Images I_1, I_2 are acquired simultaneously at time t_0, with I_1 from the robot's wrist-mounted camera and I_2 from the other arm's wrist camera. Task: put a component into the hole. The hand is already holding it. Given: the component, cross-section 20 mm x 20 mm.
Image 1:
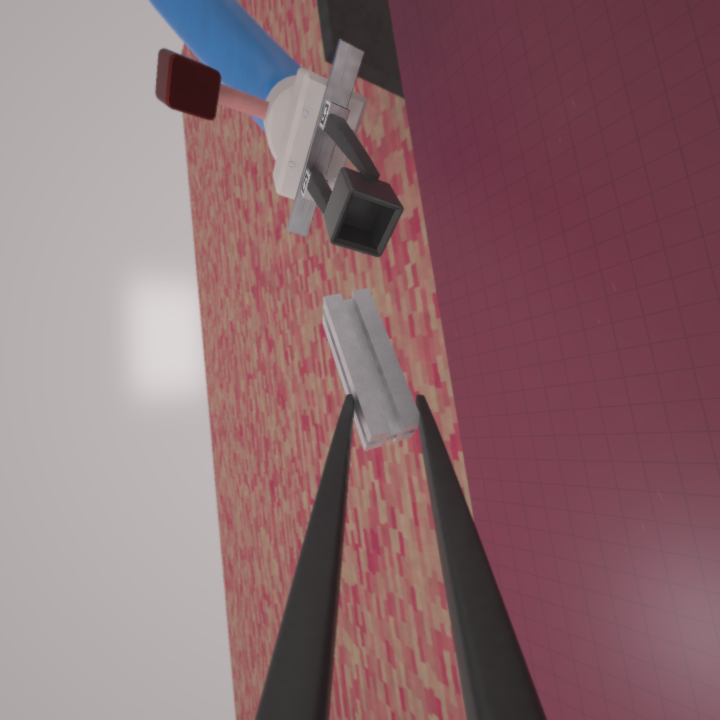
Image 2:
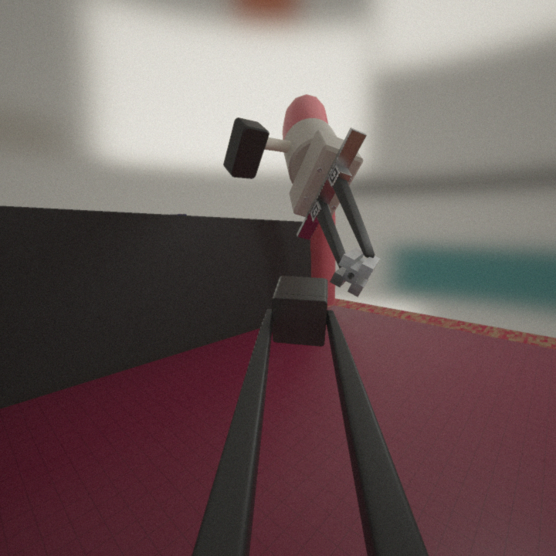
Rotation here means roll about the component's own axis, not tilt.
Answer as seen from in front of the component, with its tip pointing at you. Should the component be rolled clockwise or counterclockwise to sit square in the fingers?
clockwise
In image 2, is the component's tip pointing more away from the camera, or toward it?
toward
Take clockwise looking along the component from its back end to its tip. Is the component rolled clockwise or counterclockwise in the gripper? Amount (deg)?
clockwise, 8°
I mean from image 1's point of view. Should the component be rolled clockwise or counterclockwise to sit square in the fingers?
counterclockwise
